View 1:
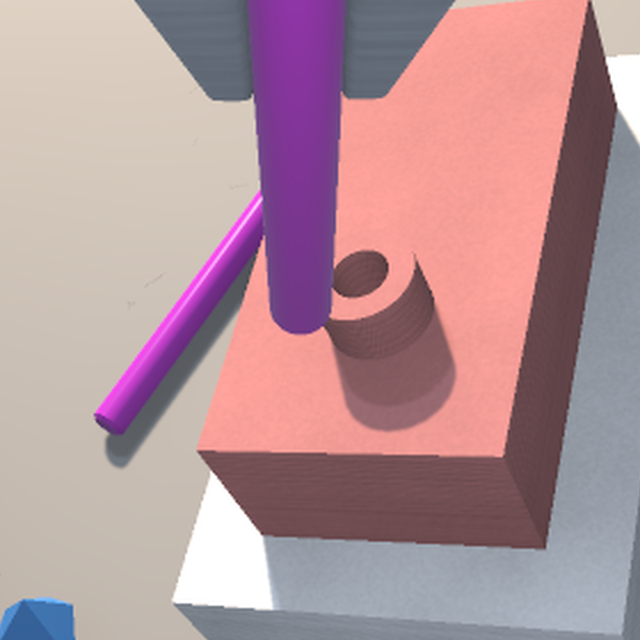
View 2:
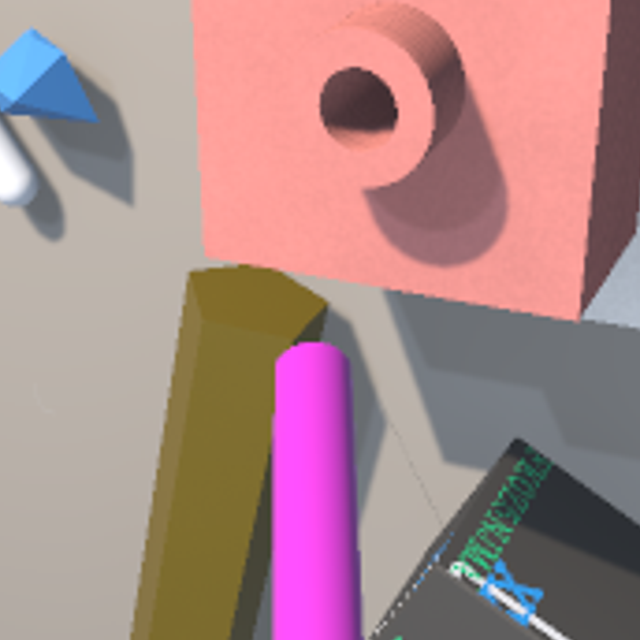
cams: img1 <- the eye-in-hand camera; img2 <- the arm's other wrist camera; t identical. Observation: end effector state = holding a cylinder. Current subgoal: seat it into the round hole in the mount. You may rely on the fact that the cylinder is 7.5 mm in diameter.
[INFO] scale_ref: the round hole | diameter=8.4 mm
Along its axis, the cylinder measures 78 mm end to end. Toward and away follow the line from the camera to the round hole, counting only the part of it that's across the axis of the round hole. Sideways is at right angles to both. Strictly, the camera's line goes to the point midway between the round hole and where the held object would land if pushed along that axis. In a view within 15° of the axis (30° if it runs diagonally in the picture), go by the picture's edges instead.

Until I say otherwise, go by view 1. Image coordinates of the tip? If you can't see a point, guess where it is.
(300,307)
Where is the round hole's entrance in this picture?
(359,273)
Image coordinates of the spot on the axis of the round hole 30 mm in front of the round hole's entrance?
(282,122)
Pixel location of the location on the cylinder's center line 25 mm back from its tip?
(299,225)
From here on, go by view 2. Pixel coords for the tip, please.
(313,366)
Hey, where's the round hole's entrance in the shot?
(358,110)
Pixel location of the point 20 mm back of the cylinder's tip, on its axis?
(316,517)
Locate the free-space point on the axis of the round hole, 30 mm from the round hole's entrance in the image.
(225,221)
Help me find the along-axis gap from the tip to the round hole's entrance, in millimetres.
17.8
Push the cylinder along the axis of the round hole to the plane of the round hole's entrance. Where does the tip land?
(379,292)
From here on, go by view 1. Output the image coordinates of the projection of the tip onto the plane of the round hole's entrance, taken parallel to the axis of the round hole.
(347,389)
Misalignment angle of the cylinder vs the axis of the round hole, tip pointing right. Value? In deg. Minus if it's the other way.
-11
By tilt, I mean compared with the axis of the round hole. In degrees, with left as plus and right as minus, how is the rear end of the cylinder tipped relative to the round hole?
-11°
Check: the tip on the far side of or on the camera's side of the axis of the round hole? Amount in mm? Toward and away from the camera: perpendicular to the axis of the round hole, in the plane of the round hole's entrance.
17.3 mm to the camera's side
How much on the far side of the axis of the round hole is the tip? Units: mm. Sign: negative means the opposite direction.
-17.3
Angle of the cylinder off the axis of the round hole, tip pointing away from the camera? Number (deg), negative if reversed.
26
